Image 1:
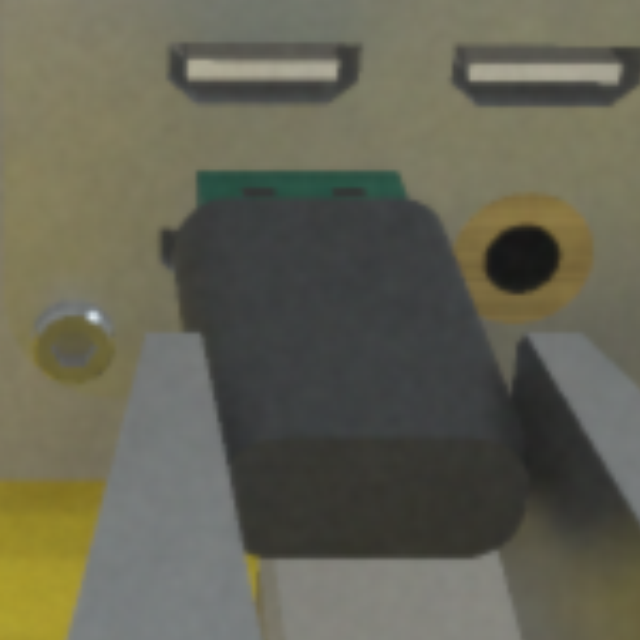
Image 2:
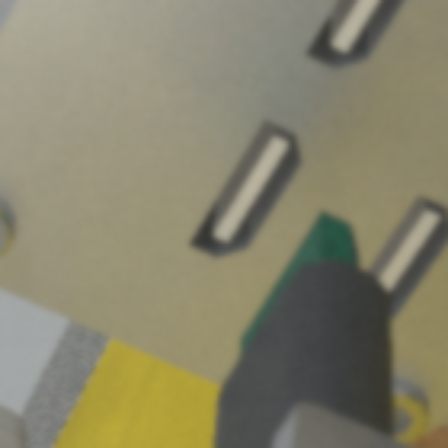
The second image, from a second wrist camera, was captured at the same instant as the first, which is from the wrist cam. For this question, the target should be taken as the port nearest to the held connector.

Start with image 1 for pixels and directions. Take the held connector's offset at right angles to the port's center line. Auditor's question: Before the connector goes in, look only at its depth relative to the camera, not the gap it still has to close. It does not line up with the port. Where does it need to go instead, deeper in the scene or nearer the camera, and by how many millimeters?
Nearer the camera, 5.0 mm

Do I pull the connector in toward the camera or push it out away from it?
Pull it in toward the camera, 5.0 mm.
